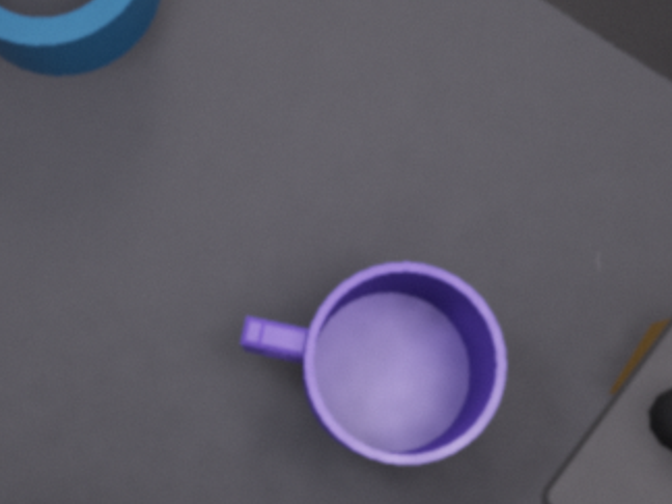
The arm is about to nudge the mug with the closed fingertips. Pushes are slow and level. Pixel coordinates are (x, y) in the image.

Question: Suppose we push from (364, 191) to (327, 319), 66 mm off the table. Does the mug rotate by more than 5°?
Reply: Yes.
